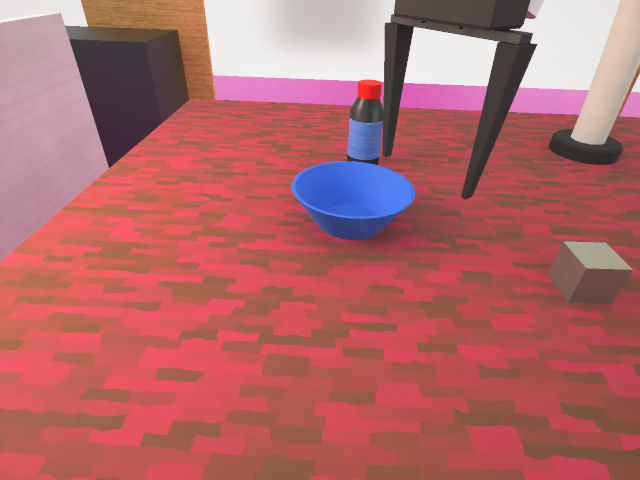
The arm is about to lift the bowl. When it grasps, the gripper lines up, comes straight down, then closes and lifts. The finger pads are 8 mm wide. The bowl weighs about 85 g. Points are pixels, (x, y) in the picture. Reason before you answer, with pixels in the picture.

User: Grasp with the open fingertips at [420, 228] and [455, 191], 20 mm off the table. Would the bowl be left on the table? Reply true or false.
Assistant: Way in: clear.
Between the pads: nothing. They close 10 mm to the side of it.
Answer: true
